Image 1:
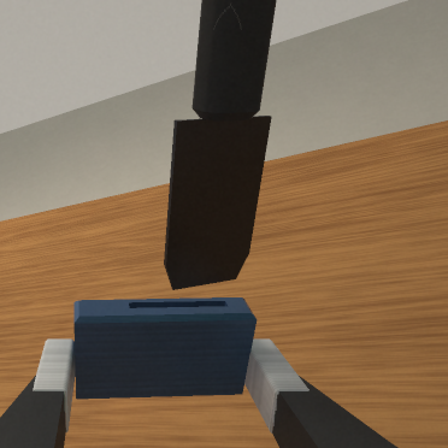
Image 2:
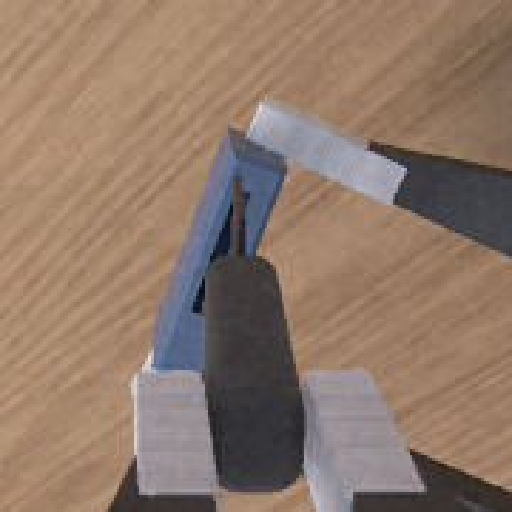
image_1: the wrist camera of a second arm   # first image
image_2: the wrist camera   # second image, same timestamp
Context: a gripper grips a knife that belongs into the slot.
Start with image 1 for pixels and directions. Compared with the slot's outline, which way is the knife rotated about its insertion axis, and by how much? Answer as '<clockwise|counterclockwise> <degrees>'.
counterclockwise 19
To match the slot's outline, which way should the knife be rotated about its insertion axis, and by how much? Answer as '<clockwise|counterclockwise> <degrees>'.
clockwise 19
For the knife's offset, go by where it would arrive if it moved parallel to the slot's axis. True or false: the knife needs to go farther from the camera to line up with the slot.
False
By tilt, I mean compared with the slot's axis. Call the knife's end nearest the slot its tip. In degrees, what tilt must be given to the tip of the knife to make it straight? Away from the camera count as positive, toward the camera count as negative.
+2°
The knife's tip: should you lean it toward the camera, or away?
away
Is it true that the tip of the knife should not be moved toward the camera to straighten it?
Yes
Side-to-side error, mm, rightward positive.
7.1 mm
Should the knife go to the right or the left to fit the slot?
It should go to the left.
